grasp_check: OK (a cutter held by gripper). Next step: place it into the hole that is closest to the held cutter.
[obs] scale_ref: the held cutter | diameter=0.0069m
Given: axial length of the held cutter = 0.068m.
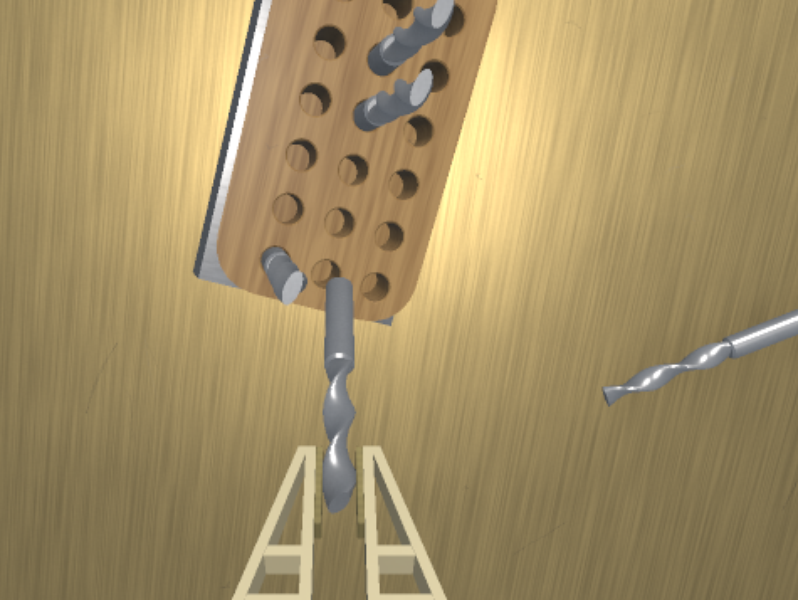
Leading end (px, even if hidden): (339, 286)
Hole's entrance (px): (326, 274)
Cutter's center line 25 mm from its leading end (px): (339, 350)
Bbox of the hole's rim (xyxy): [312, 260, 340, 289]
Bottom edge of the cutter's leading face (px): (339, 295)
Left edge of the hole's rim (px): (312, 275)
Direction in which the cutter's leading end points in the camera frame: [0.00, -0.66, 0.75]
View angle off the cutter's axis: 36°

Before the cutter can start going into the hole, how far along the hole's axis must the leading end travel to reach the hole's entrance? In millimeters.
Can't tell exactly when looking along the axis: probably 0 to 18 mm. A look from the side would settle it.
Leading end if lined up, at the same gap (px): (328, 276)
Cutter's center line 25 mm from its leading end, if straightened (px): (356, 301)
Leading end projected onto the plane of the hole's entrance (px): (337, 284)

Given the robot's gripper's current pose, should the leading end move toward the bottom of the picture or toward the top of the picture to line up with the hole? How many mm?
2.5 mm up

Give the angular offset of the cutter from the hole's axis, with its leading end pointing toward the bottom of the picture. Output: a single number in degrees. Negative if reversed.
-28

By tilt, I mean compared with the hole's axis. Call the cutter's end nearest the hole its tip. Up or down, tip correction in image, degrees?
Down 28°

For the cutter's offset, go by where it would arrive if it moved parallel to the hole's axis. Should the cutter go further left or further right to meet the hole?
left

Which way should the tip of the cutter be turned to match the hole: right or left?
Left

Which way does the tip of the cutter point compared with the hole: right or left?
Right
